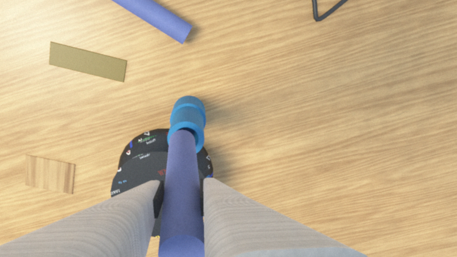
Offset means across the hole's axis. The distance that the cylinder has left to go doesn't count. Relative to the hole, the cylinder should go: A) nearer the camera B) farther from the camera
B
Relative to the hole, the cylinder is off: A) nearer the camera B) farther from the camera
A
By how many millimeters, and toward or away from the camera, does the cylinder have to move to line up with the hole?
2 mm away from the camera.
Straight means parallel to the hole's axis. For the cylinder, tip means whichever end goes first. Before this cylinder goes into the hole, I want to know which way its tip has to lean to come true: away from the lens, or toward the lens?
Away from the lens
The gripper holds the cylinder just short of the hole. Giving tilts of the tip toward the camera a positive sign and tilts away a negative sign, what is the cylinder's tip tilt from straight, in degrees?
+2°
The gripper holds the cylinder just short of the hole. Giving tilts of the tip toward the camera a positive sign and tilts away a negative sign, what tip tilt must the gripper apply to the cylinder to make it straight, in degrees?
-2°
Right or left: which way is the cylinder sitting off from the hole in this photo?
left
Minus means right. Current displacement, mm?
2 mm
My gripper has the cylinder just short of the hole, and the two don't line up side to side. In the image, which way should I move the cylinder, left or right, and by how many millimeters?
Right, 2 mm
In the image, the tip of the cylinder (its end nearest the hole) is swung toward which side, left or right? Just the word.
left
